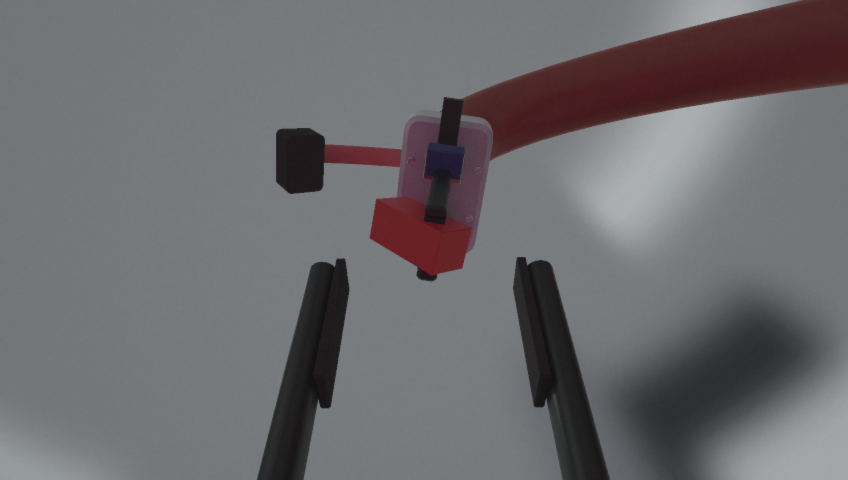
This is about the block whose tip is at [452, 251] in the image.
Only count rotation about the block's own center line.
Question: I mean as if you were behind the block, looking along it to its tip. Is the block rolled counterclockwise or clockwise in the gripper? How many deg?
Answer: Counterclockwise, 5°

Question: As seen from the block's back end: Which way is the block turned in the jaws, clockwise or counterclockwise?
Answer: Counterclockwise
